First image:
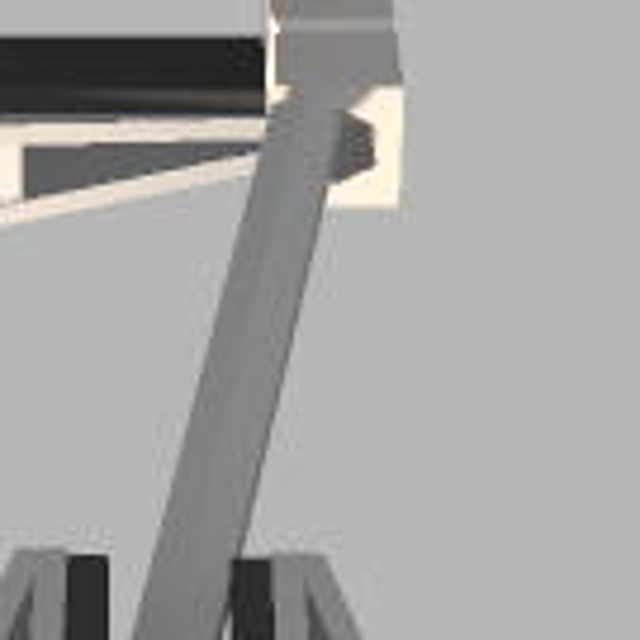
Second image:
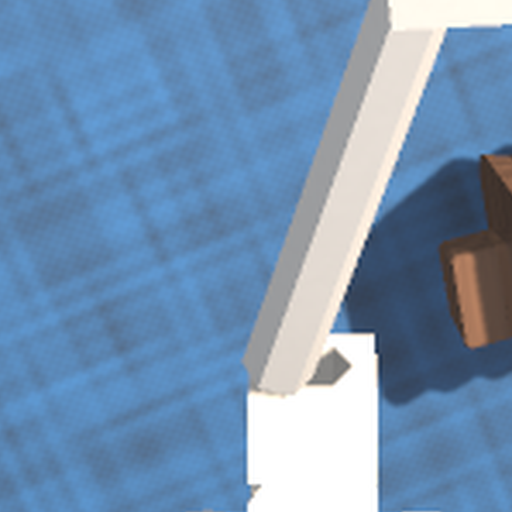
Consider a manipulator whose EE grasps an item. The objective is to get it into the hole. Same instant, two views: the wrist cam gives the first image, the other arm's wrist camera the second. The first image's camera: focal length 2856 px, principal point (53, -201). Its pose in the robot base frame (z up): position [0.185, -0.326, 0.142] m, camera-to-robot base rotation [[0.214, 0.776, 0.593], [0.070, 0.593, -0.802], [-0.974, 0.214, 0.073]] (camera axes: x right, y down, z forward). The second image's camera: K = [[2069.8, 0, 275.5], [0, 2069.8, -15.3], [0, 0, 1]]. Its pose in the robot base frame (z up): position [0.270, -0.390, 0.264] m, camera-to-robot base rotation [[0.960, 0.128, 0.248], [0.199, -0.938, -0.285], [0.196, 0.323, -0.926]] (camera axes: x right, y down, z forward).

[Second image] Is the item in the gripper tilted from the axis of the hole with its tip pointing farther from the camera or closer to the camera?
farther
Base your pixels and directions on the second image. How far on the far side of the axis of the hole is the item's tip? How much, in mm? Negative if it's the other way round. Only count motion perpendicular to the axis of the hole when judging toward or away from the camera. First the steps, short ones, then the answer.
The second image: tip at (276, 372), hole at (312, 365)
The first image: tip at (306, 118), hole at (337, 146)
Let g be the gap along the axis, d the offset away from the second image's camera, and s the offset to the right in the second image
s ≈ -2.5 mm
In the second image it looks -0.4 mm out along the axis: 0.83 g + 0.55 d + 0.01 s = -0.4
In the first image it looks -1.7 mm across the axis (right is positive): 1.0 d - 0.1 s = -1.7
Solving: g = 0.8 mm, d = -2.0 mm
So: -2.0
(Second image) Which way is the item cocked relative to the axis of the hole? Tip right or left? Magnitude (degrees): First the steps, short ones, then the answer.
Tip at (276, 372)
20 mm back along its center line: (357, 151)
If it were straight, that would be at (273, 105)
The difference has a component of 83.1 px right
At about 15.97 px/mm, that's 83.1 / 15.97 = 5.2 mm
Its back end leans asin(5.2 / 20) = 15° that way, so its tip points left
So: left, 15 degrees
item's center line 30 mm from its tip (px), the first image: (207, 516)
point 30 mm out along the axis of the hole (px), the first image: (365, 447)
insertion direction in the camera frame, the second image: [0.01, 0.92, 0.39]
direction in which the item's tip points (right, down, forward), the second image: [-0.25, 0.79, 0.56]
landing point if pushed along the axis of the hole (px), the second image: (276, 382)
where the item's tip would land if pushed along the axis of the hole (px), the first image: (306, 111)
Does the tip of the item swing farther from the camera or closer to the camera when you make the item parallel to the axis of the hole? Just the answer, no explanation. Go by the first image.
farther
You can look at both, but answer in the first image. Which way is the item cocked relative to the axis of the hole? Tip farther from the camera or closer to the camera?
closer
